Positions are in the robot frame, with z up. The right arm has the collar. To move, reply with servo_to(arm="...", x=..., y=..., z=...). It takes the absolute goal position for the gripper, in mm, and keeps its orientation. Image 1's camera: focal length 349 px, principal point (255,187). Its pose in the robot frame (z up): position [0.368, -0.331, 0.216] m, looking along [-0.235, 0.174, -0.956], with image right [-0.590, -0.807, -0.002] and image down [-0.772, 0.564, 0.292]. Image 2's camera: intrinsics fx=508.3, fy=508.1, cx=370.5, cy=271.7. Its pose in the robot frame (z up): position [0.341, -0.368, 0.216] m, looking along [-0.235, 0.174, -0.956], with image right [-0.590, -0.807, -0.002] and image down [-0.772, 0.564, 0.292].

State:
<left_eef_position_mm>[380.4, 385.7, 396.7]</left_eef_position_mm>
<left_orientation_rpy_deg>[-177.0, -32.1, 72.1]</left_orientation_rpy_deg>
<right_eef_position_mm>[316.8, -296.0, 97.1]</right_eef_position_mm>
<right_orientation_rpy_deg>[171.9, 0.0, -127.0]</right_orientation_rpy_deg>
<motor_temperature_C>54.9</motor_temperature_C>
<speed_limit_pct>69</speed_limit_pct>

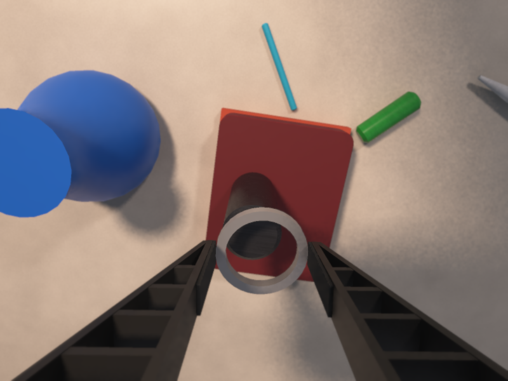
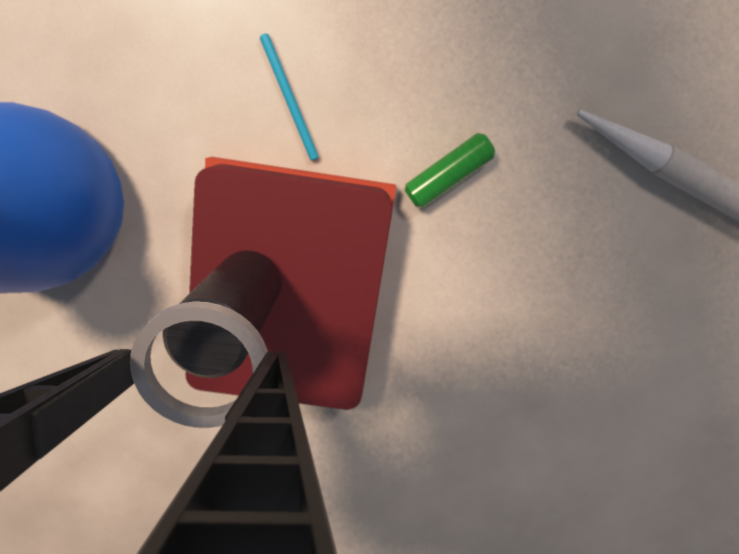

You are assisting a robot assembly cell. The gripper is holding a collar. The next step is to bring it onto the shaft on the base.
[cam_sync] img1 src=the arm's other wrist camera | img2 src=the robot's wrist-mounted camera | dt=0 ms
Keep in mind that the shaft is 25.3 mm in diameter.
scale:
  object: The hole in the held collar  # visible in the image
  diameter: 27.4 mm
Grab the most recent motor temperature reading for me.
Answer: 54.9 C
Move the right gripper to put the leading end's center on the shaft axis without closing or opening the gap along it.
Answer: servo_to(arm="right", x=319.1, y=-292.9, z=97.1)
